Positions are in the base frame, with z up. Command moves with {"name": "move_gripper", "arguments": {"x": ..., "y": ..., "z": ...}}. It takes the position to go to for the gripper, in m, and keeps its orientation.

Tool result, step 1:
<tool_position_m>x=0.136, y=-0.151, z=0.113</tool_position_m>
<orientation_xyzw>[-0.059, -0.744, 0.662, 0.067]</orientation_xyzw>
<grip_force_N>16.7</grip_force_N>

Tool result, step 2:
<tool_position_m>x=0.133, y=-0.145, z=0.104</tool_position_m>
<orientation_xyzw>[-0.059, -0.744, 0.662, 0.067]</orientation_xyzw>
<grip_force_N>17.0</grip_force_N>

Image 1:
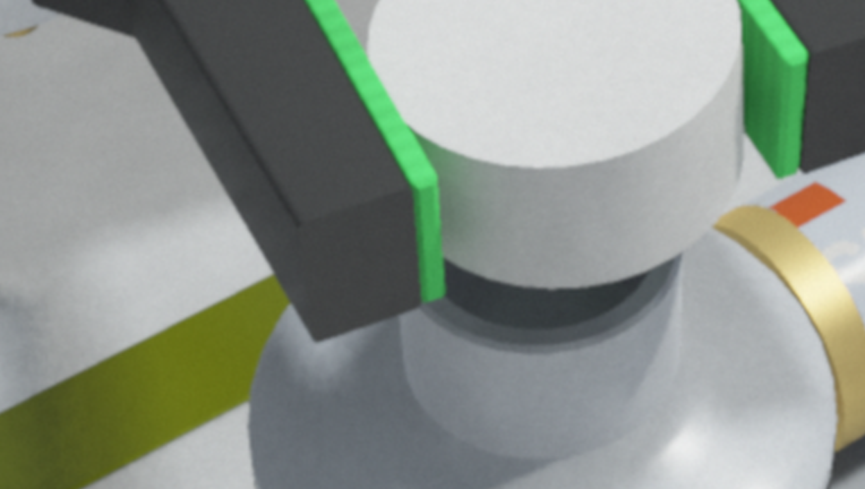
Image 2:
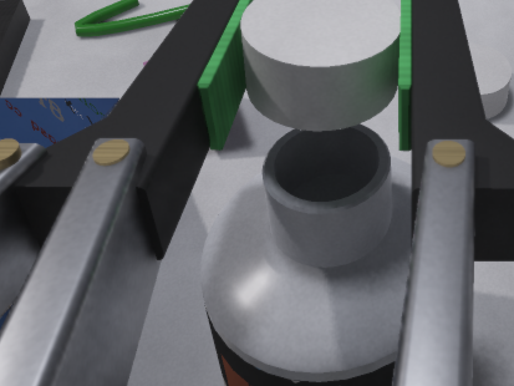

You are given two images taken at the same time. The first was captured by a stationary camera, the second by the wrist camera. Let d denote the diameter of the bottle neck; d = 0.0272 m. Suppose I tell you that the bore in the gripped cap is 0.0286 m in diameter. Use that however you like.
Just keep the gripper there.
{"name": "move_gripper", "arguments": {"x": 0.133, "y": -0.145, "z": 0.104}}
